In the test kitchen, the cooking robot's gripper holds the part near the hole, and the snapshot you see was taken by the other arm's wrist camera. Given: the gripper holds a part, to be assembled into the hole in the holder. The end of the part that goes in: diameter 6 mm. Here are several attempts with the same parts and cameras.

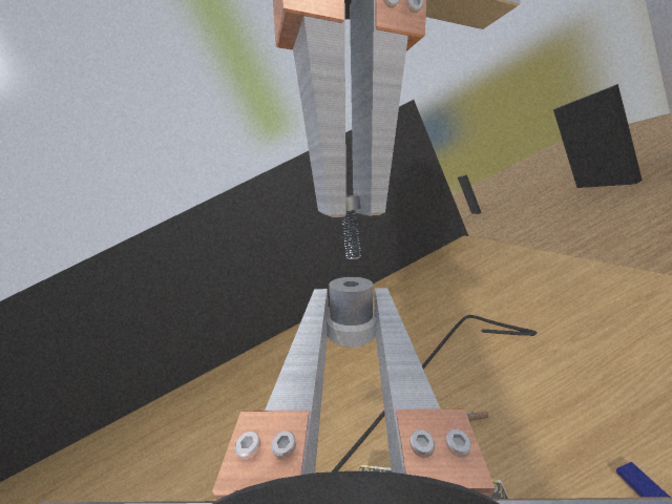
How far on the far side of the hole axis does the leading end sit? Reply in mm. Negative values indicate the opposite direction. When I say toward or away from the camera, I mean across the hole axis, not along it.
-4
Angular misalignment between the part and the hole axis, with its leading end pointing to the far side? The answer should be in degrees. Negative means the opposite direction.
-2
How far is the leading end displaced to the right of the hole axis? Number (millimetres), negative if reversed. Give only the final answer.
1
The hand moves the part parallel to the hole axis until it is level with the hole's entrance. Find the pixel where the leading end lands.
[354, 287]

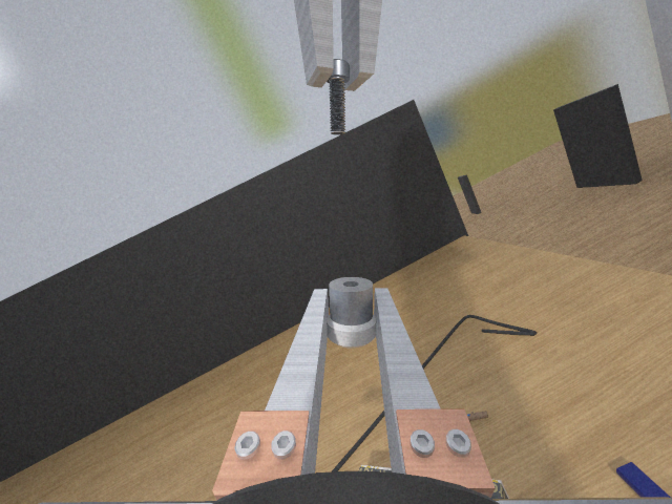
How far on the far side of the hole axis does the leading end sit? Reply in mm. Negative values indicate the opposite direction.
4
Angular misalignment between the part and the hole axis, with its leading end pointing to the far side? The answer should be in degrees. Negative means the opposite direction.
0
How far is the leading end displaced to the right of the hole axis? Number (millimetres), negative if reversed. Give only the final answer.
-4
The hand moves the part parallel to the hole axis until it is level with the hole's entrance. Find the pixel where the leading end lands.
[341, 281]

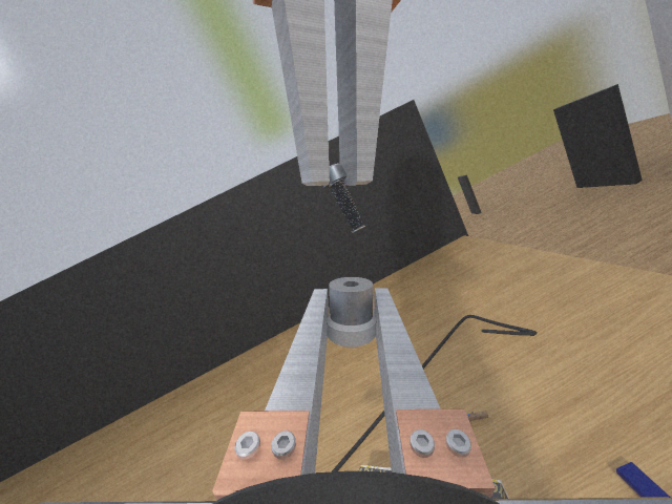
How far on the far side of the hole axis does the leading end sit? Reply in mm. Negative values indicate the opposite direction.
-10
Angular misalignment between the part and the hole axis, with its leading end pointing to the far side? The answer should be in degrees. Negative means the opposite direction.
-8
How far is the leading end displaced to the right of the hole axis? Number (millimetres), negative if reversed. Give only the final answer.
3
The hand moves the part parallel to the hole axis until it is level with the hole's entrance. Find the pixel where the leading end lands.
[359, 293]

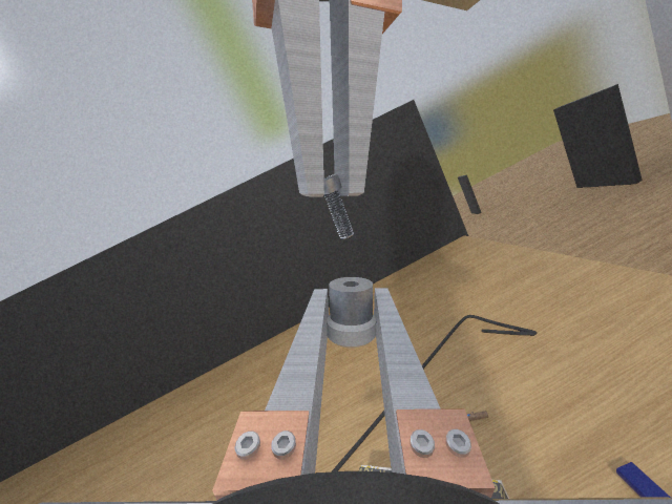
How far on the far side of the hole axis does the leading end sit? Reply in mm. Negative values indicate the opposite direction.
-1
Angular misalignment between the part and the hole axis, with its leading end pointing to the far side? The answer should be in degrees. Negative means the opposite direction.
6
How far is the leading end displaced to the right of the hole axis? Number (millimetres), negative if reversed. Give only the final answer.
-1
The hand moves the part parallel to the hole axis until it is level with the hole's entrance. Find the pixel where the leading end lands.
[347, 284]

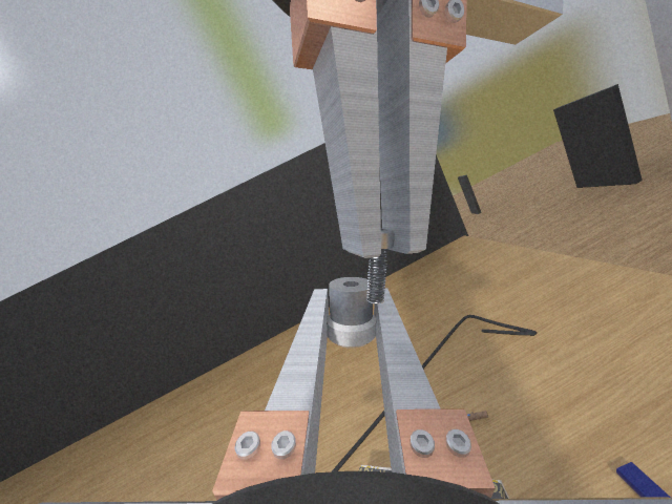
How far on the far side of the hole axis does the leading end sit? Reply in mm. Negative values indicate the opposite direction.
-23
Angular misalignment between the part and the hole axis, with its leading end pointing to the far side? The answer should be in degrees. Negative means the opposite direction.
-2
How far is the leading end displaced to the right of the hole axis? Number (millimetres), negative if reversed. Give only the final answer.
9
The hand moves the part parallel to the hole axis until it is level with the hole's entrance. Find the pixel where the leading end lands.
[375, 307]
